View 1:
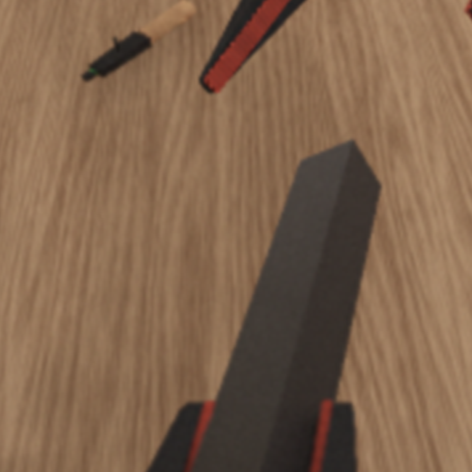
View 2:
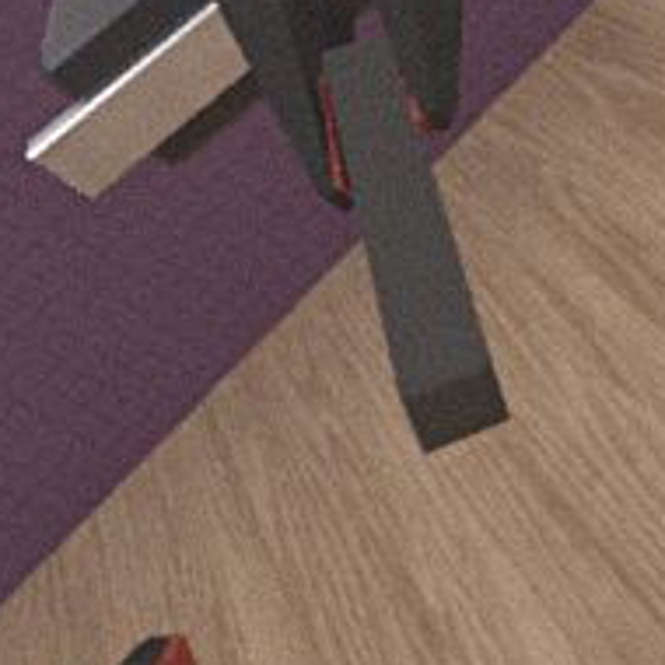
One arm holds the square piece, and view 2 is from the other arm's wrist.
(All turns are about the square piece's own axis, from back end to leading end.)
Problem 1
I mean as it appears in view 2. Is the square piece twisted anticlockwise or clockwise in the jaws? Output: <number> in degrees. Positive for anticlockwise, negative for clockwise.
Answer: -26
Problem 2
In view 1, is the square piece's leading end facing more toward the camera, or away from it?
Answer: Away
